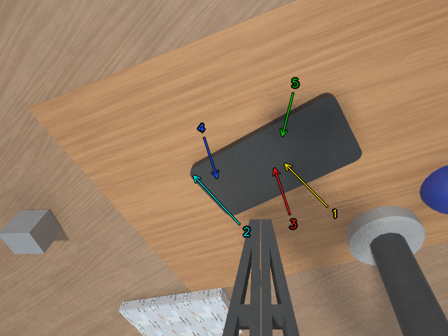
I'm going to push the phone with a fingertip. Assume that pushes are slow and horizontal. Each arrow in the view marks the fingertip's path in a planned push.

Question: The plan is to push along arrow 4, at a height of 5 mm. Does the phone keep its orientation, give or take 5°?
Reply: No
